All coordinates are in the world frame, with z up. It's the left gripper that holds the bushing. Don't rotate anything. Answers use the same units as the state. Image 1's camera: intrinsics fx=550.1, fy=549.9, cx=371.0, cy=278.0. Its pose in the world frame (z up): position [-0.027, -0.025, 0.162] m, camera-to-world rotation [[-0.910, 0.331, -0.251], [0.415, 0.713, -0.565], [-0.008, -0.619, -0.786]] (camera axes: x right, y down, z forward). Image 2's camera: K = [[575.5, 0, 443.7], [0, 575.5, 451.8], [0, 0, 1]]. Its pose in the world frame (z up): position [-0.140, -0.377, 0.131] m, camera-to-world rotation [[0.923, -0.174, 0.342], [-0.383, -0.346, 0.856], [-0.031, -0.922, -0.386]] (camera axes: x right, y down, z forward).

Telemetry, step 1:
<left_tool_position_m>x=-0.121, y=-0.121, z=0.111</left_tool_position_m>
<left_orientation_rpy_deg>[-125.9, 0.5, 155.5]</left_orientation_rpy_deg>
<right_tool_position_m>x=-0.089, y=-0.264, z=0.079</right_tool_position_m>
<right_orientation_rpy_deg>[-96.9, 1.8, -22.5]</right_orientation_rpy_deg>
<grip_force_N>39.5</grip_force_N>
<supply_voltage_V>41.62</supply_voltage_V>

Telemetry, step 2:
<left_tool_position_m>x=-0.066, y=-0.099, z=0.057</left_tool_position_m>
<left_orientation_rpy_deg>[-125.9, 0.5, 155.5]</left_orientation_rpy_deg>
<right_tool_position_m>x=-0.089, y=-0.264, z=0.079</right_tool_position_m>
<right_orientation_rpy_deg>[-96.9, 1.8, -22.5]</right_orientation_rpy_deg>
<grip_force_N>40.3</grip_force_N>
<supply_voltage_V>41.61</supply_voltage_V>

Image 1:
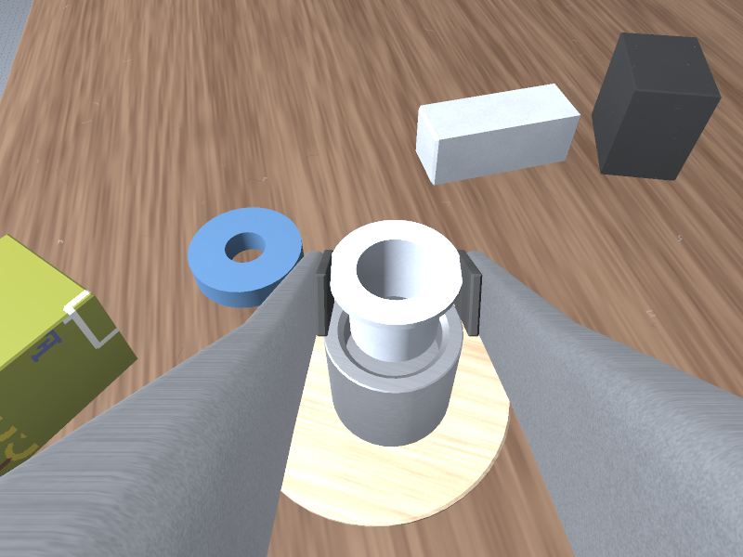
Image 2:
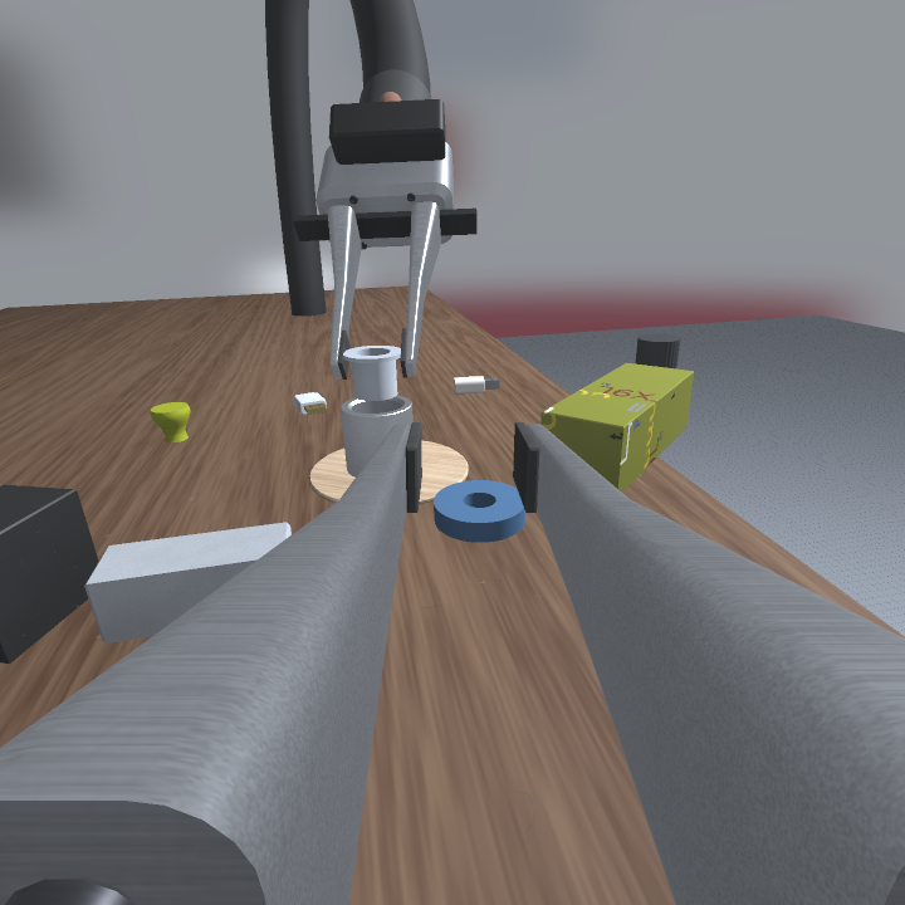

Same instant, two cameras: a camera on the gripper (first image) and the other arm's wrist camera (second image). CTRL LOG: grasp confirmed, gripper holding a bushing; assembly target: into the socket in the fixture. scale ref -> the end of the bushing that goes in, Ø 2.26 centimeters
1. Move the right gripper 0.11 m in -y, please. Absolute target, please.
x=-0.089, y=-0.374, z=0.079

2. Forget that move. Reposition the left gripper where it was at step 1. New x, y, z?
x=-0.121, y=-0.121, z=0.111

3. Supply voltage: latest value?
41.61 V
